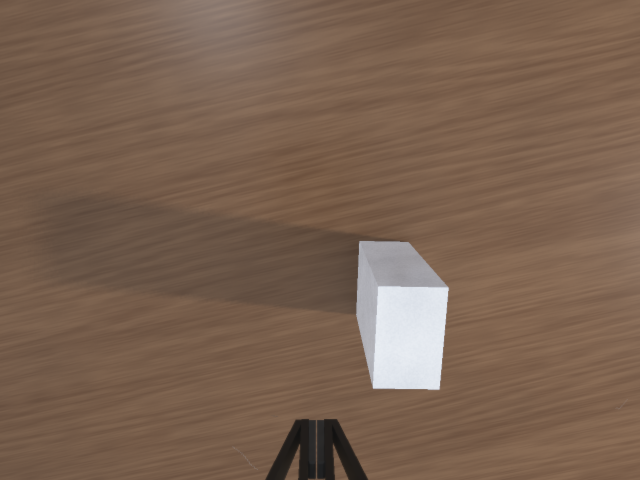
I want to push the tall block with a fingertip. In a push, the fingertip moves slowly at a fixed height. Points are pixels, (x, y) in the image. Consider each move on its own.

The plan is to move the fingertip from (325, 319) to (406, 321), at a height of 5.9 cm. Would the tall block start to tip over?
Yes

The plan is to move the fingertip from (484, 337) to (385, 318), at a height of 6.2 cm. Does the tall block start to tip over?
Yes
